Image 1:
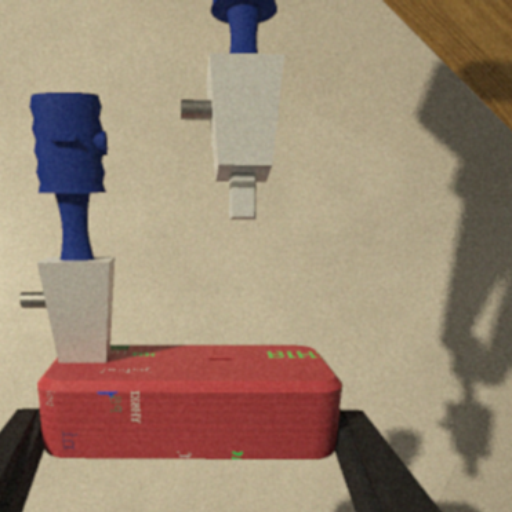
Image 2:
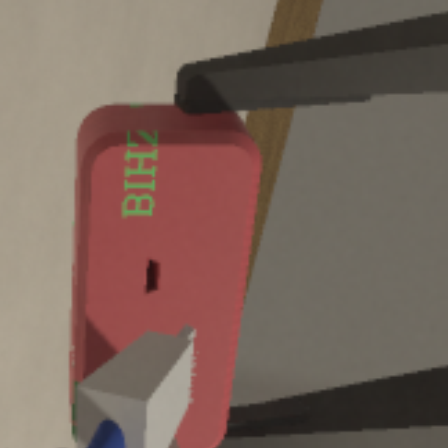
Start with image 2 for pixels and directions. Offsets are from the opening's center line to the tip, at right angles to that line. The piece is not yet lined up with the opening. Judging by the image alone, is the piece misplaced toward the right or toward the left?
Toward the right
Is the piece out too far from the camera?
No
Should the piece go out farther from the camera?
Yes
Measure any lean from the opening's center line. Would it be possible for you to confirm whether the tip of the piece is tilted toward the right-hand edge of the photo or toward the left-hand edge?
It is tilted toward the right-hand edge.
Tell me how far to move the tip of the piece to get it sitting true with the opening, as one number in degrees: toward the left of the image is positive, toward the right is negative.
25°
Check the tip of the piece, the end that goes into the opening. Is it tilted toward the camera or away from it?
Away from it
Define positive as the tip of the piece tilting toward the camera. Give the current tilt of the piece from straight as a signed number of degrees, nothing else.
-9
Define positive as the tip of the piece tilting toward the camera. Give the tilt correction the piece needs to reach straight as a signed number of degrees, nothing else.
9
